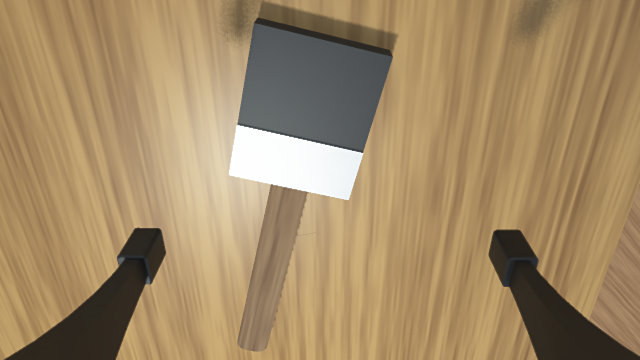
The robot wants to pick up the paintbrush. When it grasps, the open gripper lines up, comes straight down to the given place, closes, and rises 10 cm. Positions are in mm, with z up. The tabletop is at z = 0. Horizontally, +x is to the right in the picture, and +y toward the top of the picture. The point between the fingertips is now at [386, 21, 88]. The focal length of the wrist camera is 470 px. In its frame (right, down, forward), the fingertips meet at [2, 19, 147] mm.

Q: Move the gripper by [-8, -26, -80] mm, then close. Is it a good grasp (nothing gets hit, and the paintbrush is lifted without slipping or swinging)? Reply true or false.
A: true

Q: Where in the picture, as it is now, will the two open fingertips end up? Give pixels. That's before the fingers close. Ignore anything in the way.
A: [206, 185] and [415, 185]

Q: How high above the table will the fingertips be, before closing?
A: 8 mm
